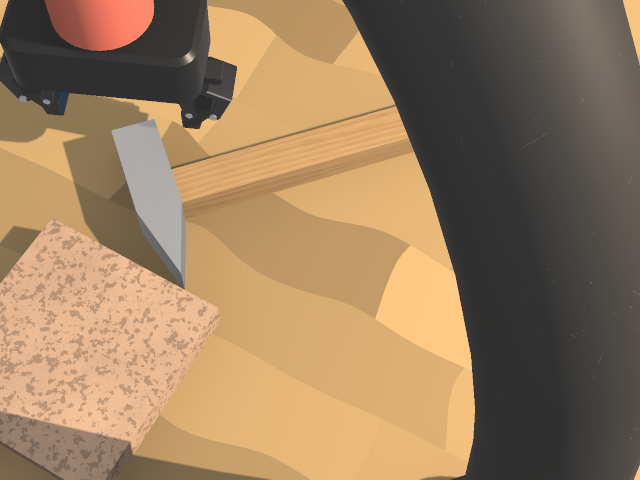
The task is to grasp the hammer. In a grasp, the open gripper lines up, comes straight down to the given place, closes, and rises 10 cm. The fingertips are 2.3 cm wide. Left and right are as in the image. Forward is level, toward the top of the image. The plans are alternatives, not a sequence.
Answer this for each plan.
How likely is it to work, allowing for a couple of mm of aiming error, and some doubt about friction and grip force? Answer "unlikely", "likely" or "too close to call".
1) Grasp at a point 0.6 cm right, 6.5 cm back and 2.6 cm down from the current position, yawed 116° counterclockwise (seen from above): unlikely
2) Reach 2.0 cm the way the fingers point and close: unlikely
